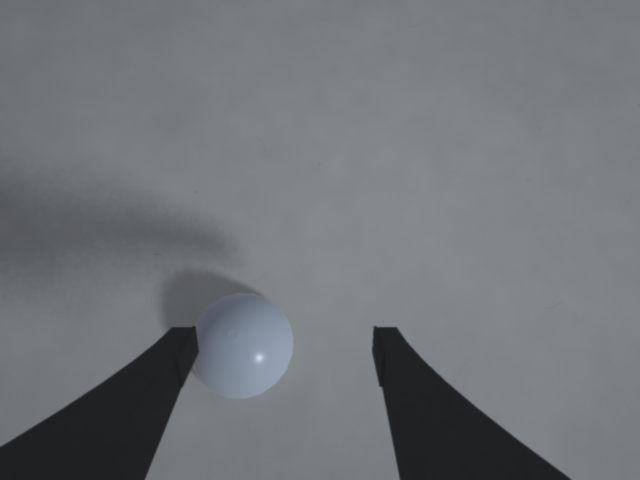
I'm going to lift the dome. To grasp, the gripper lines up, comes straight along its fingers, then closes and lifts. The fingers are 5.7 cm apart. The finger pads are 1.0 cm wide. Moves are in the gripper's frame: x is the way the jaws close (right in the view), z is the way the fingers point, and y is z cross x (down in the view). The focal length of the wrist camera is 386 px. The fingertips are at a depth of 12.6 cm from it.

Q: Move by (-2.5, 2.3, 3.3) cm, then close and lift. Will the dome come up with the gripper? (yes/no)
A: yes

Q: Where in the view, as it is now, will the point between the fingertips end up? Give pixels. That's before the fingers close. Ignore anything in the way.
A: (234, 340)
